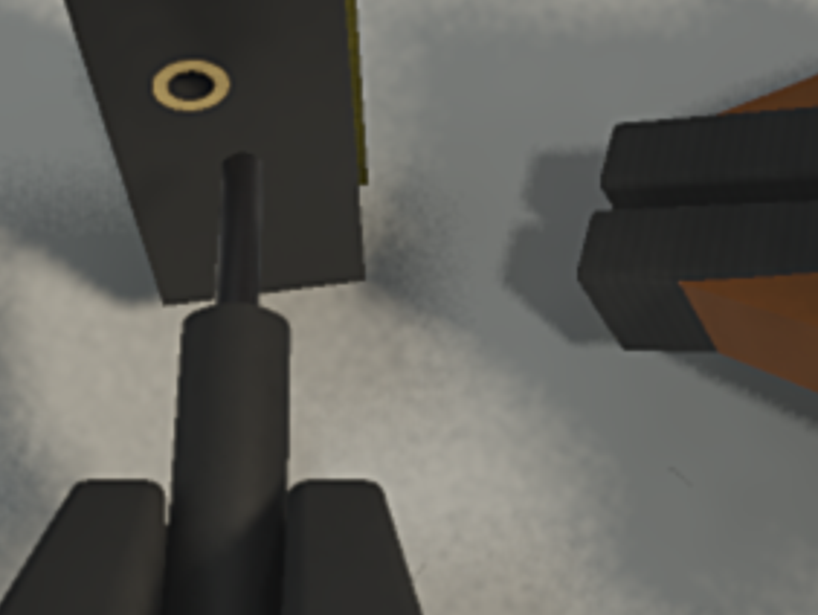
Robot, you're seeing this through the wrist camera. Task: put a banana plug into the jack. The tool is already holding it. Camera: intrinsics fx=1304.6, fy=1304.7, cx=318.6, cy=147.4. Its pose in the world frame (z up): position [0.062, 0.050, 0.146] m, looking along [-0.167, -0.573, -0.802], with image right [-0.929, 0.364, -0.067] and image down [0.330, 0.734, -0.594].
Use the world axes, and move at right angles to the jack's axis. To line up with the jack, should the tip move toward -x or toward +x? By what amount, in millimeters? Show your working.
Move to the right ≈ -4.4 mm, along [-0.96, 0.26, -0.08]
Move further from the camera ≈ -3.4 mm, along [0.08, -0.02, -1.00]
x: -4.4 × -0.96 + -3.4 × 0.08 = 4.0 mm
=> +x, 4.0 mm

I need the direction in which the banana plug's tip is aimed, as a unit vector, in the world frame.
[-0.37, -0.93, 0.02]

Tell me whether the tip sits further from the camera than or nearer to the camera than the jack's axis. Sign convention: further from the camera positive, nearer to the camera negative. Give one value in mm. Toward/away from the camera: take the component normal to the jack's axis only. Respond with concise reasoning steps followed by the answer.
Tip at (243, 160), jack at (190, 85)
Gap along the axis ≈ 6.9 mm
Pushed straight in, it lands at (237, 104)
Its miss has a component of 22.4 px further from the camera
Scale that way ≈ 6.49 px/mm
Offset = 22.4 / 6.49 = 3.5 mm
=> 3.5

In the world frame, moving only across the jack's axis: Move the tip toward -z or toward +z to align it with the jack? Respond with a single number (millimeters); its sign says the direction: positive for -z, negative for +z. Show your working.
Move to the right ≈ -4.4 mm, along [-0.96, 0.26, -0.08]
Move further from the camera ≈ -3.4 mm, along [0.08, -0.02, -1.00]
z: -4.4 × -0.08 + -3.4 × -1.0 = 3.8 mm
=> -3.8

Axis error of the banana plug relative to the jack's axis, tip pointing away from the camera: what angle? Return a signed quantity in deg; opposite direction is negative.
-2

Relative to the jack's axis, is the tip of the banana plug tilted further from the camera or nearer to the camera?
Nearer

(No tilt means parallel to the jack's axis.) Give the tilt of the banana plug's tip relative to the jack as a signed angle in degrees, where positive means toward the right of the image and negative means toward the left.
+6°

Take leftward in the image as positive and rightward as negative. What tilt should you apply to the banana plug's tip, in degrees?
6°

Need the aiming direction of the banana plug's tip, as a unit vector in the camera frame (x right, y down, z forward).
[0.00, -0.82, 0.58]

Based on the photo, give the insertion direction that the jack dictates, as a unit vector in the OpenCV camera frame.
[-0.11, -0.79, 0.60]

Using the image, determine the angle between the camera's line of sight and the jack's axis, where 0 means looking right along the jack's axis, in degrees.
50°
